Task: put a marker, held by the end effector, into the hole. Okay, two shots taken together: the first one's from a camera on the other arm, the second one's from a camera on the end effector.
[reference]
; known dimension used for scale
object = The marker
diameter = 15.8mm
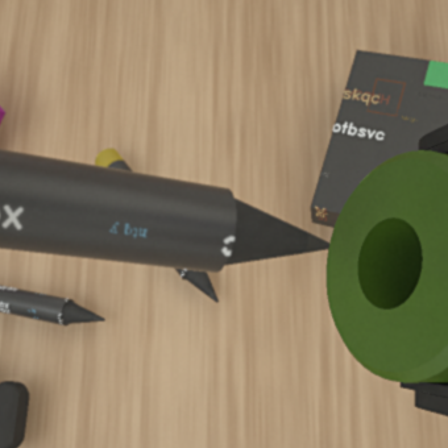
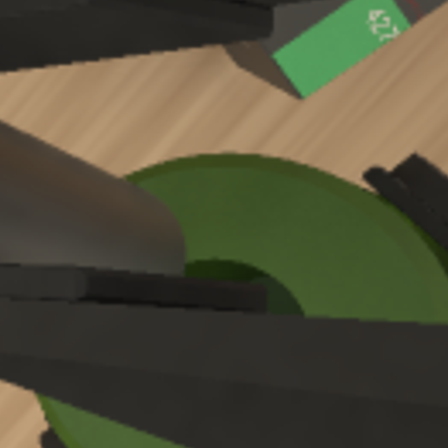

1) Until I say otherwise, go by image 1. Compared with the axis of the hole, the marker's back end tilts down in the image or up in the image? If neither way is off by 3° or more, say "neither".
neither
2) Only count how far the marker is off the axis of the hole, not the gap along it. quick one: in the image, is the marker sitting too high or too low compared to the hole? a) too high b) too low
a
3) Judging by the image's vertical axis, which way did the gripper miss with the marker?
Up
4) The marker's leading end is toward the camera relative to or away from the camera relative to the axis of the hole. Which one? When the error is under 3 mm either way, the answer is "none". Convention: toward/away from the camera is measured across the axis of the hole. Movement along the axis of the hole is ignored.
away
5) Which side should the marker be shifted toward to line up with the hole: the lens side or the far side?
the lens side
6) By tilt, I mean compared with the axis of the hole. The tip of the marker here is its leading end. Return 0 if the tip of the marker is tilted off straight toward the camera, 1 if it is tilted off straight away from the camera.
0
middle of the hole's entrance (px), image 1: [387, 263]
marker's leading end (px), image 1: [327, 245]
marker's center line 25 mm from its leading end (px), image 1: [209, 229]
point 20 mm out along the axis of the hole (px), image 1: [303, 254]
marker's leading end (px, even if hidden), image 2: [177, 282]
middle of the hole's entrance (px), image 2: [217, 334]
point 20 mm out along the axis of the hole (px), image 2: [163, 329]
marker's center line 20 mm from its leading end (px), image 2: [111, 257]
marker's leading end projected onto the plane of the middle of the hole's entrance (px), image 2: [205, 287]
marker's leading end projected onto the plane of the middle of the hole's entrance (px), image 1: [371, 251]
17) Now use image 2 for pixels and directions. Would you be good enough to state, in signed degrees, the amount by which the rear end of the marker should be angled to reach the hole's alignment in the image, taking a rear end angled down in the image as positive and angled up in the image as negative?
+5°
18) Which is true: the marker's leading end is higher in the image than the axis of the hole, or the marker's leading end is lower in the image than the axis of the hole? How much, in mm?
higher, 6 mm
